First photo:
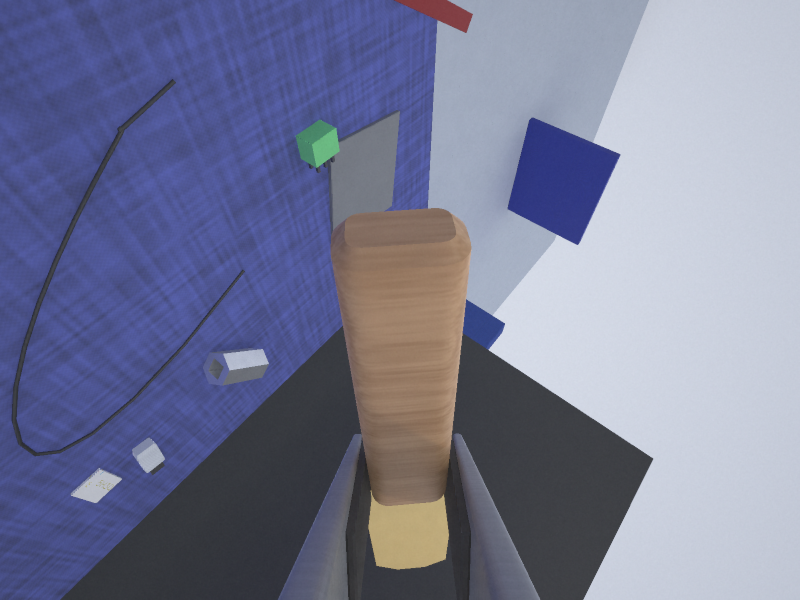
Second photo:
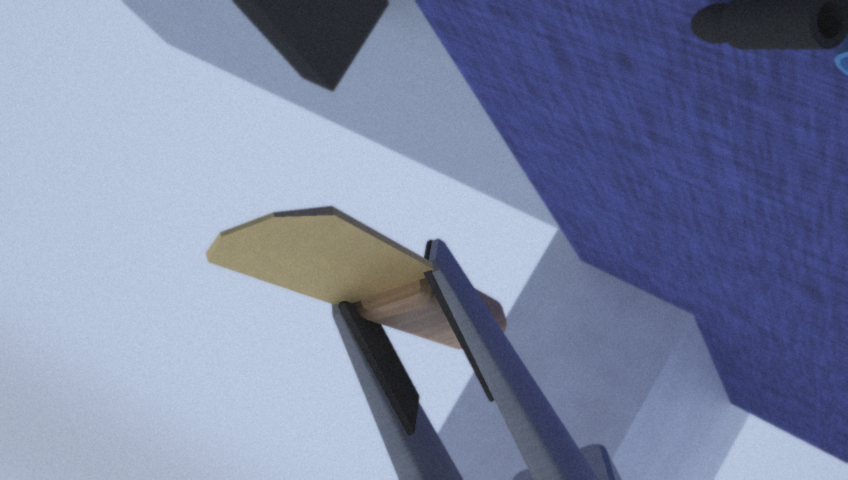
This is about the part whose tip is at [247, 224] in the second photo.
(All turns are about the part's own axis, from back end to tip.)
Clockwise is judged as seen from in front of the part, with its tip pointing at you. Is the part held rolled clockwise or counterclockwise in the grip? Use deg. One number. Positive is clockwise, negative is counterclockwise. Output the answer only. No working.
5
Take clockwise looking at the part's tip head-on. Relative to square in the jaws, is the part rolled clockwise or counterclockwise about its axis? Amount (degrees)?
5° clockwise
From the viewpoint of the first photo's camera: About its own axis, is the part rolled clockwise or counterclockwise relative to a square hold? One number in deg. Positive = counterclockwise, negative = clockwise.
5
